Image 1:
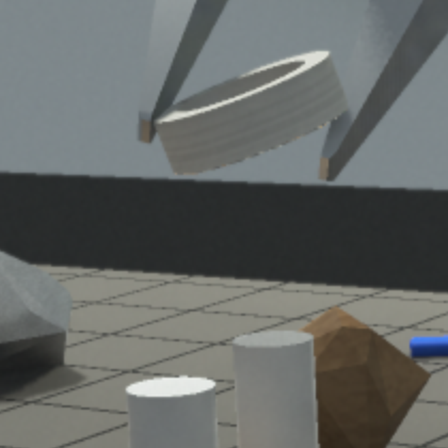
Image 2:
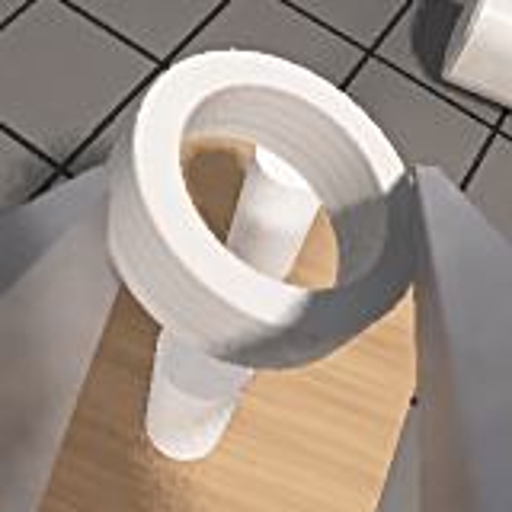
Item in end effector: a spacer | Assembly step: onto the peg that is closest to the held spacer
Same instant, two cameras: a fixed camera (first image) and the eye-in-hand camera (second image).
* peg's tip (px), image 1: (272, 338)
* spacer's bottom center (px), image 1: (261, 139)
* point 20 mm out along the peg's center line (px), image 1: (267, 241)
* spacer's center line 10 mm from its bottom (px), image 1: (243, 92)
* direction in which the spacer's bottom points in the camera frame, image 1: [0.35, 0.92, 0.17]
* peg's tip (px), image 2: (206, 352)
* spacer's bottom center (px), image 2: (243, 228)
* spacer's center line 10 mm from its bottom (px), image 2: (282, 187)
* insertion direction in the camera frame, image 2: [-0.26, 0.56, 0.79]
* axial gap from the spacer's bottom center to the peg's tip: 41.0 mm
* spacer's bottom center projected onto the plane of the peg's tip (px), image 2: (207, 344)
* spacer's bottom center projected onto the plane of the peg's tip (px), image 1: (271, 340)
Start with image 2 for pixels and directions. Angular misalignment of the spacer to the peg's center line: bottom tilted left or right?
left
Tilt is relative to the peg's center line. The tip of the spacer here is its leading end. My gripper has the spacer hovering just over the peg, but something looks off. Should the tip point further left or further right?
Further right.
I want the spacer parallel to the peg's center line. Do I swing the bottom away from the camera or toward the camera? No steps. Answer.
away
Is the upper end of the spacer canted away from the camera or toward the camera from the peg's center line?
away
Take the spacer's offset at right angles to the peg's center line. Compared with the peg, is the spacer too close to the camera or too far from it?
Too far
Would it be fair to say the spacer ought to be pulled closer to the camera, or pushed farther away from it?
pulled
